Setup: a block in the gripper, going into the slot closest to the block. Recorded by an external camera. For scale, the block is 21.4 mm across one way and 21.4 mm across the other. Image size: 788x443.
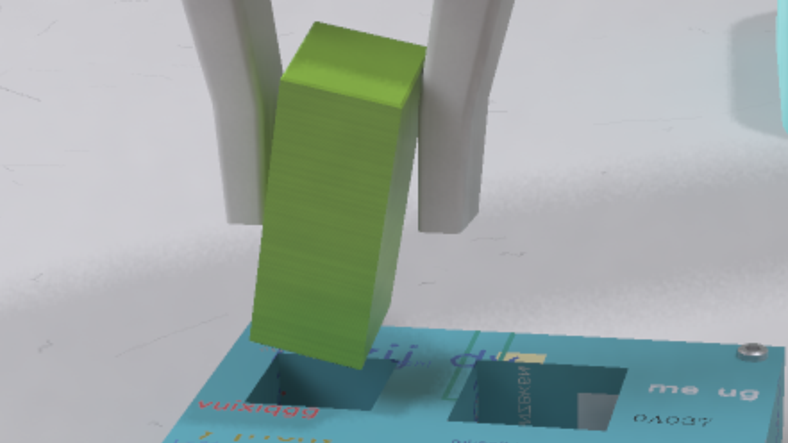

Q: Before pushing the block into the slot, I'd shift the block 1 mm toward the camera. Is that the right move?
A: Not yet. That move goes the wrong way. Tilt the block's rear end 9 degrees left and 15 degrees away from the camera, pivoting on its lower end. Shift the block 1 mm away from the camera. Then slide it straight in.

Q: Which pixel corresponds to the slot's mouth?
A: [322, 381]

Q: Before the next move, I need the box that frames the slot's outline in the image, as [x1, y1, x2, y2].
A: [243, 352, 399, 411]

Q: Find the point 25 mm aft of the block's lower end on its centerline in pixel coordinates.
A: [335, 214]

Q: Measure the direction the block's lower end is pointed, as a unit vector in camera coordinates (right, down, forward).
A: [-0.07, 0.79, 0.61]

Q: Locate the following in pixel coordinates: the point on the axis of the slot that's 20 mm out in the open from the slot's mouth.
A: [317, 282]

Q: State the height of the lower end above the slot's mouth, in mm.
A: 12 mm

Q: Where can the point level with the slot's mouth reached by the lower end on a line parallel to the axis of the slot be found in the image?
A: [323, 383]
